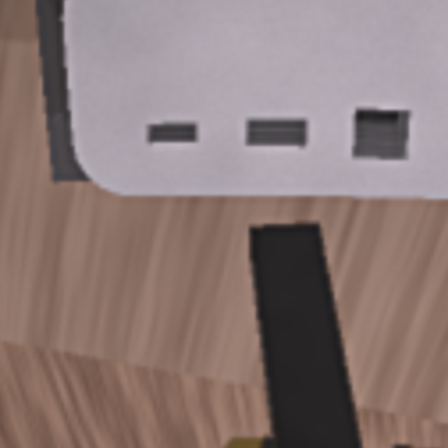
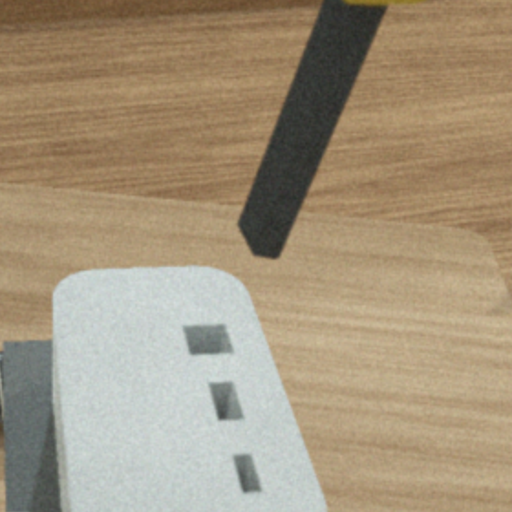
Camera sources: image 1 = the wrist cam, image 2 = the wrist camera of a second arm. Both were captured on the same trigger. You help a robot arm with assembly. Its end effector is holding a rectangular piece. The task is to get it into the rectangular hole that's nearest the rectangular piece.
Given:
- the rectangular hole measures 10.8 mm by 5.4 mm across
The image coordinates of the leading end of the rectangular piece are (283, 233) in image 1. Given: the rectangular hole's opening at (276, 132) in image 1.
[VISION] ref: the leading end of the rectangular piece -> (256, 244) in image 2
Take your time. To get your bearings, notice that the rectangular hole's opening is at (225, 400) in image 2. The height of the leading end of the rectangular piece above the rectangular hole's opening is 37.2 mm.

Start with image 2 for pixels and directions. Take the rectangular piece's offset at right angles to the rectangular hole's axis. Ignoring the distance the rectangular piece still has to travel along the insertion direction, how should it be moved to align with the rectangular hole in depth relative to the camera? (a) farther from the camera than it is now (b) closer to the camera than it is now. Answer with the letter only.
b
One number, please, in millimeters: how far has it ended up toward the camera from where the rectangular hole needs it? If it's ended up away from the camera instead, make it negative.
-1.2 mm
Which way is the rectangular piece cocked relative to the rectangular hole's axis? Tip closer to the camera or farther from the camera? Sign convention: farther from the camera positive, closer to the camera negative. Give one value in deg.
-10
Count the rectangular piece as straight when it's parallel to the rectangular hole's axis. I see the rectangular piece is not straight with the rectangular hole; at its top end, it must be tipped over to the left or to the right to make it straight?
It must be tipped to the left.
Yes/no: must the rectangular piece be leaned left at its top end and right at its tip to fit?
yes
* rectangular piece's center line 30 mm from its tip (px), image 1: (307, 389)
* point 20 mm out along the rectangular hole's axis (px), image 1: (275, 181)
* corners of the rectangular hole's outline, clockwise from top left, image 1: (245, 118), (307, 119), (306, 146), (245, 146)
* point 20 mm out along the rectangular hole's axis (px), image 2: (241, 325)
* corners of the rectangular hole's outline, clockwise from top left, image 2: (207, 382), (233, 381), (245, 419), (218, 421)
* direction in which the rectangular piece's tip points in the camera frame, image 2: [-0.23, 0.79, 0.57]
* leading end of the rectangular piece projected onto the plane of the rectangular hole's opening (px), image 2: (225, 396)
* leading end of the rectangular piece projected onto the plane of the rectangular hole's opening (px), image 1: (283, 133)
